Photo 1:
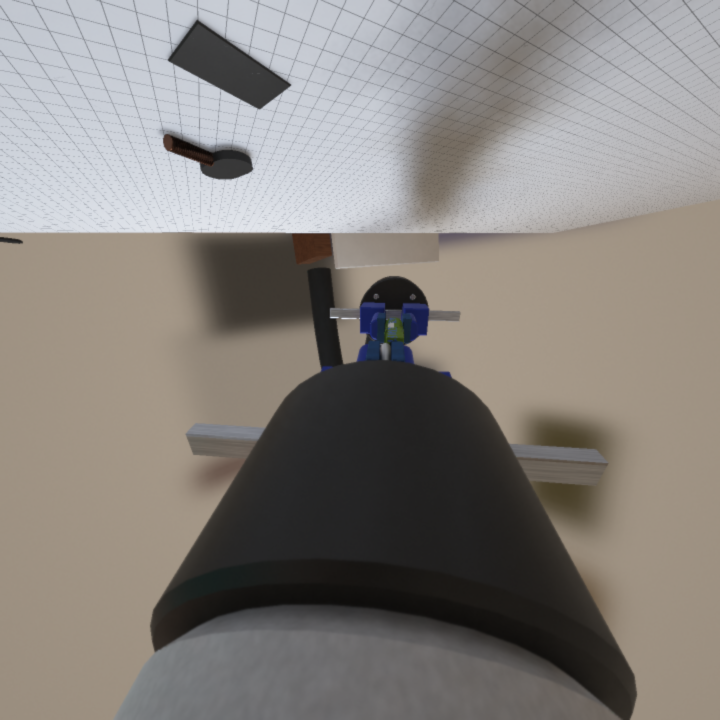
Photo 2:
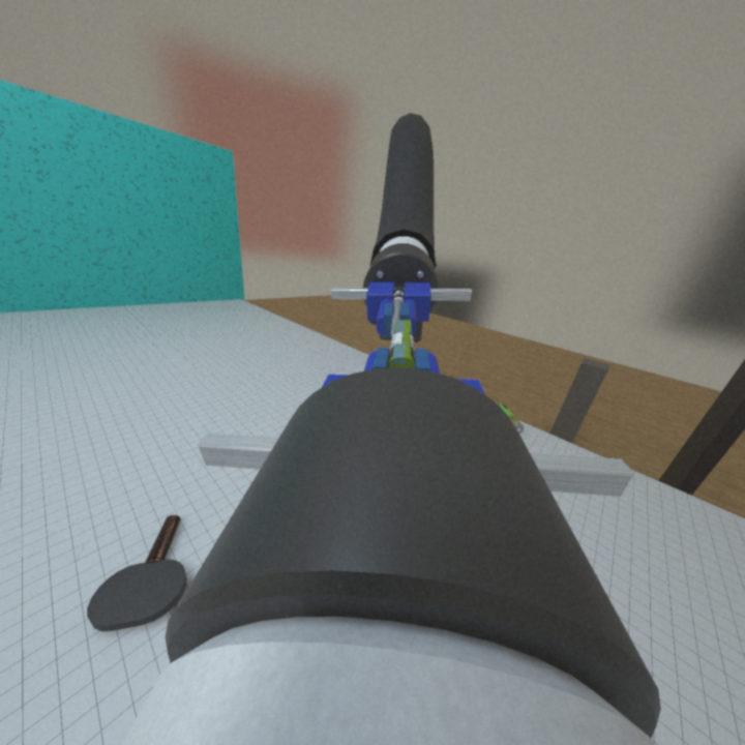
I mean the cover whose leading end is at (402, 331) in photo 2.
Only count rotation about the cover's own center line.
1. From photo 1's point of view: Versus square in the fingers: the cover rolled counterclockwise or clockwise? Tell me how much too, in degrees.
0°
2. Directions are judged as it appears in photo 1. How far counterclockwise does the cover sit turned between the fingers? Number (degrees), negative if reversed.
0
